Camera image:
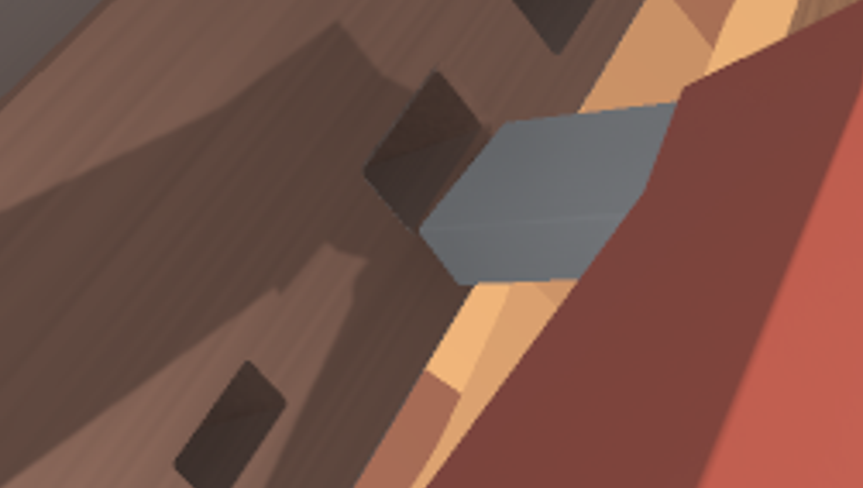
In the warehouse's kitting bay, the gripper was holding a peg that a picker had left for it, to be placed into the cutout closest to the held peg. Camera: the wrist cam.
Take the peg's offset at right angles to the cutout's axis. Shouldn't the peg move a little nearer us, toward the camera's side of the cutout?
Yes
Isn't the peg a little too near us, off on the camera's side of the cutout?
No
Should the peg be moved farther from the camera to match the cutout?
No
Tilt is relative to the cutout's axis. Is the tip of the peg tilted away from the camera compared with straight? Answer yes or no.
yes
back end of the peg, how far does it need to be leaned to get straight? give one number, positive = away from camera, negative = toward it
+7°
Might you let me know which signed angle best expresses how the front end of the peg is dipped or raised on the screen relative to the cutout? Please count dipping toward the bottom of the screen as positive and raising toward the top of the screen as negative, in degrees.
-8°
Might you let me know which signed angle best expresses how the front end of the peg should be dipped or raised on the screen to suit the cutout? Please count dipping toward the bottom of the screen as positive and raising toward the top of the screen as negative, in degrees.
+8°
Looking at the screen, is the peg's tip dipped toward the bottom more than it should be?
No
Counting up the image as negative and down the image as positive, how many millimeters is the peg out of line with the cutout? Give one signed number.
+7.8 mm
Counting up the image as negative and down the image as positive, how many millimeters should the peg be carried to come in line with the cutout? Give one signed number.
-7.8 mm
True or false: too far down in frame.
True
